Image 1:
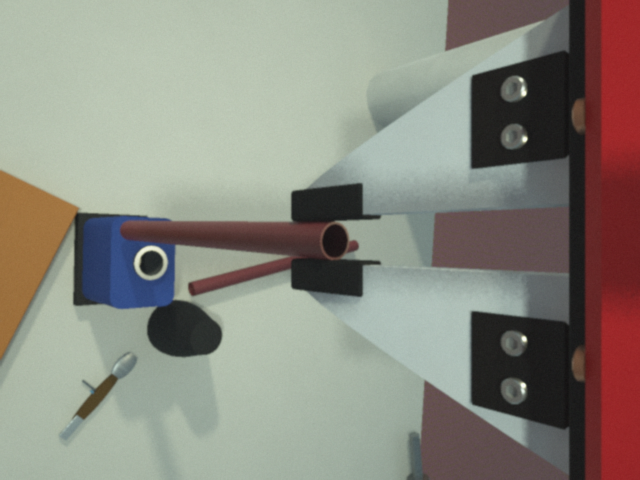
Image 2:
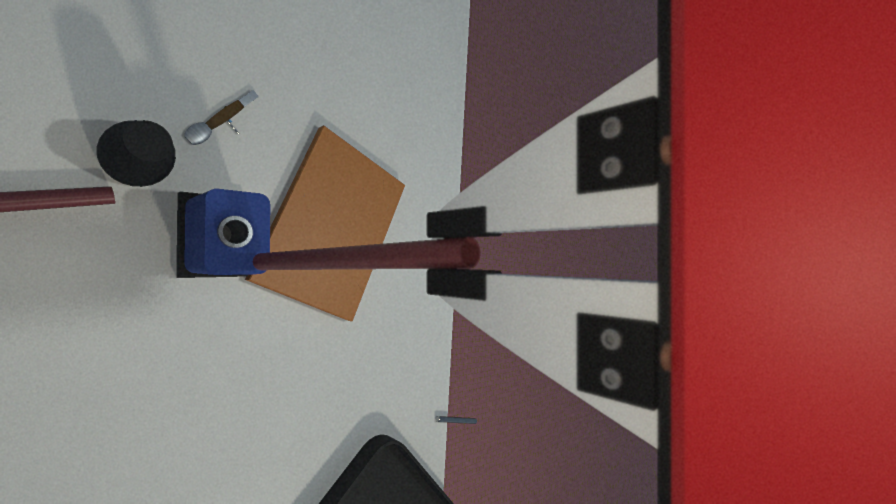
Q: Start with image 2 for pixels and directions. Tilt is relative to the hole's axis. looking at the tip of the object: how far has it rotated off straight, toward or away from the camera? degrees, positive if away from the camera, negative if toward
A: -3°
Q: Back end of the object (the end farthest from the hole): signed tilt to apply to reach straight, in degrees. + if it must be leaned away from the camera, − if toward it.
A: -3°
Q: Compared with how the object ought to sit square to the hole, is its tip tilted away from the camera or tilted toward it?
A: Toward it
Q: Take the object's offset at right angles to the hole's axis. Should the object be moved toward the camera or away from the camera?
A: toward the camera
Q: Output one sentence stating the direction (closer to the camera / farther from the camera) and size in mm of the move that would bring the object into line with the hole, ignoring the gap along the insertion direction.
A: Move it 10.6 mm closer to the camera.
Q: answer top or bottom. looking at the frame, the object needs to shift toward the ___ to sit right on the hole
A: top
